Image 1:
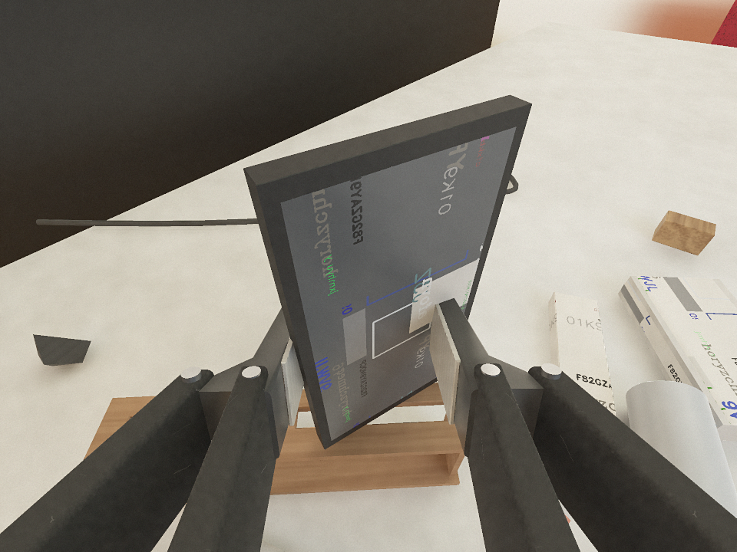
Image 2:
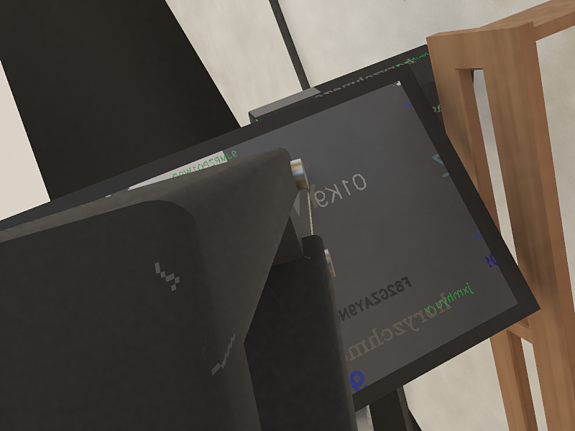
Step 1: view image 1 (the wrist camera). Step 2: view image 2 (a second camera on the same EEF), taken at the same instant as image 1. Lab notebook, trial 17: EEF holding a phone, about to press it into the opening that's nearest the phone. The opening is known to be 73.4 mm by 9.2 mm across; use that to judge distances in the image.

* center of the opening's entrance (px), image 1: [373, 413]
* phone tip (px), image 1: [389, 401]
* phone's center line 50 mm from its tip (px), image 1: [393, 340]
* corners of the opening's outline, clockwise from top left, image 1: [297, 408], [448, 400], [452, 419], [295, 427]
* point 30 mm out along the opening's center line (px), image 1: [373, 382]
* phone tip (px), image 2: [465, 185]
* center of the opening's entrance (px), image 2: [494, 206]
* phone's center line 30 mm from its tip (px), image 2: [368, 230]
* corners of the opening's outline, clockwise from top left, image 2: [456, 70], [481, 70], [527, 327], [504, 314]
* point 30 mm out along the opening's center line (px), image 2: [399, 252]
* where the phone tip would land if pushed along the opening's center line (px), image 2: [480, 178]
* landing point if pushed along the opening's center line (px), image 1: [388, 406]
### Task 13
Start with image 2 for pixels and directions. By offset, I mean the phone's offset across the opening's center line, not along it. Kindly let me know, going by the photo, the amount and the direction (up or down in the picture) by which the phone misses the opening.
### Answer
Up, 8 mm
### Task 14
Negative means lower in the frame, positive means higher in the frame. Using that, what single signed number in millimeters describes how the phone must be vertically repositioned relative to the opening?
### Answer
-8 mm
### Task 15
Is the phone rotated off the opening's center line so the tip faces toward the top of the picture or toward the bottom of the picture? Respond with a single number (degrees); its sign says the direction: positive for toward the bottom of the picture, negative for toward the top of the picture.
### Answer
0
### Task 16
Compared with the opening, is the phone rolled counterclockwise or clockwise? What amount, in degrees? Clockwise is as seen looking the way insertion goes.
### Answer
counterclockwise, 29 degrees
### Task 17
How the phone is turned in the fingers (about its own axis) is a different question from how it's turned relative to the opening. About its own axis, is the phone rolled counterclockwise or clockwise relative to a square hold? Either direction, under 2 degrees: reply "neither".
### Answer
counterclockwise
